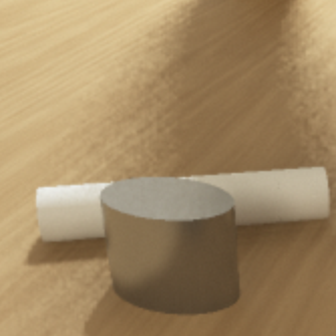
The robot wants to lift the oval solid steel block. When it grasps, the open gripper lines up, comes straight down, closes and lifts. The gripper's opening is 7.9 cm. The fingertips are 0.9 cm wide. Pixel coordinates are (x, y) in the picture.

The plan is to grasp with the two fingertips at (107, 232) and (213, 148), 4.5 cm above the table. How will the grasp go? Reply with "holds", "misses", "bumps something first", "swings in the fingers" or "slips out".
misses
